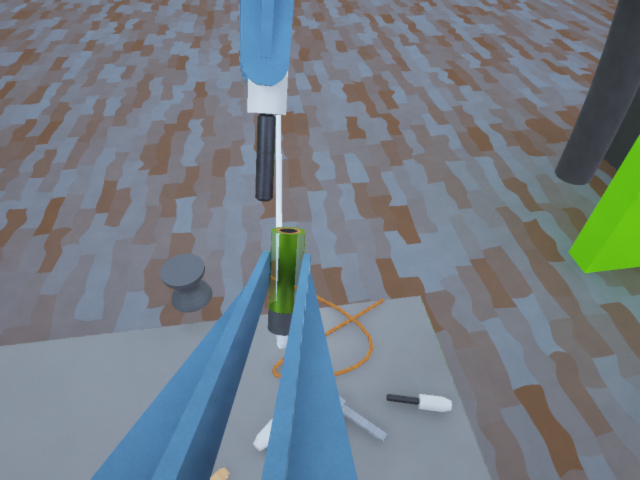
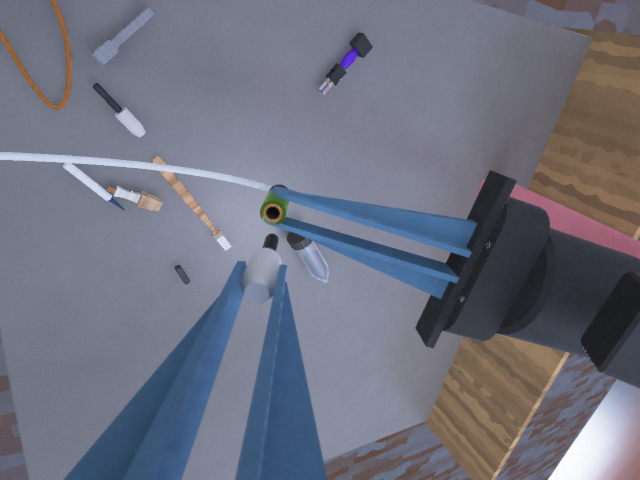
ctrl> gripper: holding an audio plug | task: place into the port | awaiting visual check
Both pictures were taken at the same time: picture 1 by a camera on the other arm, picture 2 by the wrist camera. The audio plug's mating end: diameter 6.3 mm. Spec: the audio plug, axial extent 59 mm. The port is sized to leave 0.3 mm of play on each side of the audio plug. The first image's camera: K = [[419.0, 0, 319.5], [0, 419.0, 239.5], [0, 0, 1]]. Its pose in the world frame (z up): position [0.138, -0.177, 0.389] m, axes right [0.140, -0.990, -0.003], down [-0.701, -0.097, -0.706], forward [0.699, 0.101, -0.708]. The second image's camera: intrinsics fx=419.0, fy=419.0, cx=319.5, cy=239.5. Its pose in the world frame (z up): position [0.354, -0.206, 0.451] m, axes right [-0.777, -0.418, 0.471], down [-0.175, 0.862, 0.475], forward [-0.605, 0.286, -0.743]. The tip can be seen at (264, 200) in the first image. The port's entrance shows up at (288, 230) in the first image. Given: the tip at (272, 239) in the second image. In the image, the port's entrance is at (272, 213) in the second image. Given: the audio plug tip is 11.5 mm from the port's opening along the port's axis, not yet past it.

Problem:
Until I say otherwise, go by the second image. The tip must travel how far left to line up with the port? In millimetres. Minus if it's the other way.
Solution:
3.5
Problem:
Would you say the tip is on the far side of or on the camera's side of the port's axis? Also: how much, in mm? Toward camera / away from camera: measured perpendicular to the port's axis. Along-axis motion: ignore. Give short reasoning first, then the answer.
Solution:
The second image: tip at (272, 239), port at (272, 213)
The first image: tip at (264, 200), port at (288, 230)
Let g be the gap along the axis, d the offset away from the second image's camera, and s the offset to the right in the second image
s ≈ 3.5 mm
In the second image it looks 11.9 mm out along the axis: 0.28 g + 0.96 d - 0.03 s = 11.9
In the first image it looks 10.5 mm out along the axis: 0.97 g + 0.02 d - 0.24 s = 10.5
Solving: g = 11.5 mm, d = 9.2 mm
Final answer: Far side, 9.2 mm
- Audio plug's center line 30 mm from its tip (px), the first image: (266, 113)
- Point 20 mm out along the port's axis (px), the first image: (291, 177)
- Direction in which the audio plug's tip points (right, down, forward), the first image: [-0.07, 0.96, 0.26]
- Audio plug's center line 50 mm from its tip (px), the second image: (259, 283)
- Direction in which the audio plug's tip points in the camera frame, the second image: [-0.02, -0.32, 0.95]
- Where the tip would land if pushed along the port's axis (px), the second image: (274, 231)
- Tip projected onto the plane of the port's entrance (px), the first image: (262, 231)
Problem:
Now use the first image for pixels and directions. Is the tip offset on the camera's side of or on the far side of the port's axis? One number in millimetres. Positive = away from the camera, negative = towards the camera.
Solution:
-2.5
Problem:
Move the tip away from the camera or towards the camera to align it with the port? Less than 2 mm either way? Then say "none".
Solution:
Away
